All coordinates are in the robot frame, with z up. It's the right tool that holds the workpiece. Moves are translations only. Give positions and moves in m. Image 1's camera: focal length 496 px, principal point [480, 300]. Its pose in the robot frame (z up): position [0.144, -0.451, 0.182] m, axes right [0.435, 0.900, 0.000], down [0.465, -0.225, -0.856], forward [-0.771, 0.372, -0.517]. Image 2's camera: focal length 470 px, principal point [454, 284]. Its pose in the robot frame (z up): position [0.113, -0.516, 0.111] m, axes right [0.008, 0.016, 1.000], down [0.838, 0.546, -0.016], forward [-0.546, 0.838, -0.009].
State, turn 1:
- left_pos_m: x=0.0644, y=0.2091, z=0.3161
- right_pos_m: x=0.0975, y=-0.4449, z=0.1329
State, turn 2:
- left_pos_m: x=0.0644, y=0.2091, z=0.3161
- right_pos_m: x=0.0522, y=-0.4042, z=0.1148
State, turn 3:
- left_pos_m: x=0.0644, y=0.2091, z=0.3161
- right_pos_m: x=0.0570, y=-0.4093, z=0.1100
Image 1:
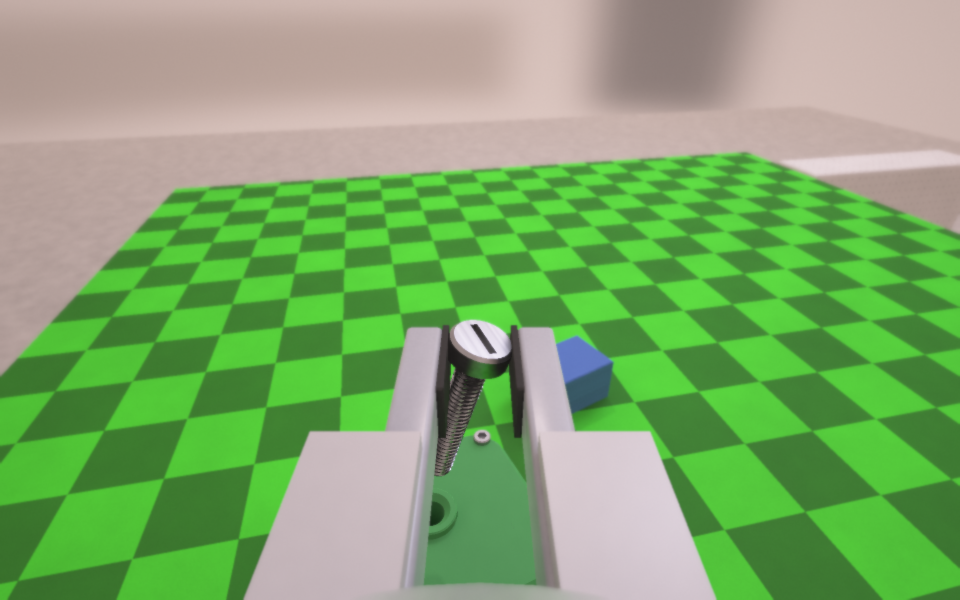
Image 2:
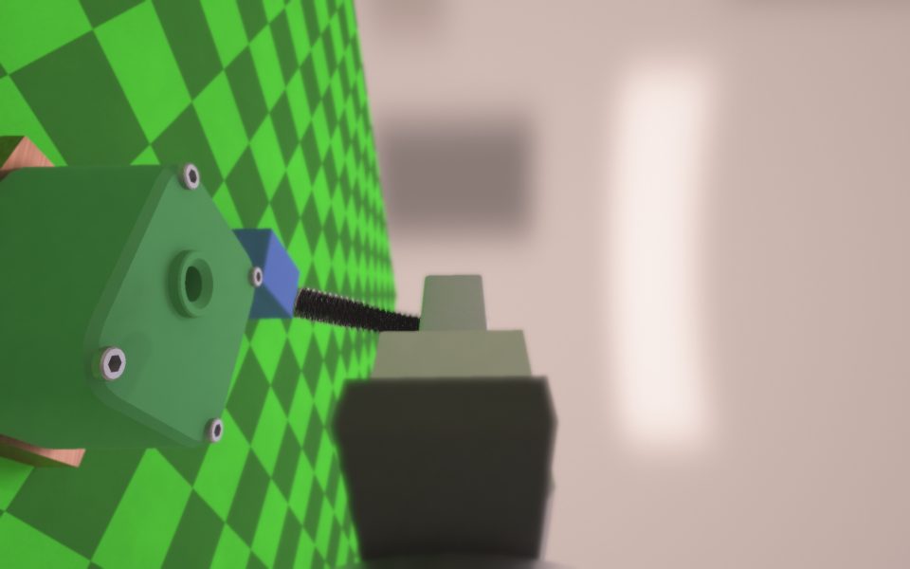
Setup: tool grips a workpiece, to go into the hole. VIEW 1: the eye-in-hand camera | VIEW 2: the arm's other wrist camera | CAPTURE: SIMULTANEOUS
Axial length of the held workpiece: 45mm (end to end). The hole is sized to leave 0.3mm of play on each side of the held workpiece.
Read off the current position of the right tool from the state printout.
x=0.0570, y=-0.4093, z=0.1100
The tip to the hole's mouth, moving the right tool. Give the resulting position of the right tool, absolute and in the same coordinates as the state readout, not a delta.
x=0.0526, y=-0.4108, z=0.0863
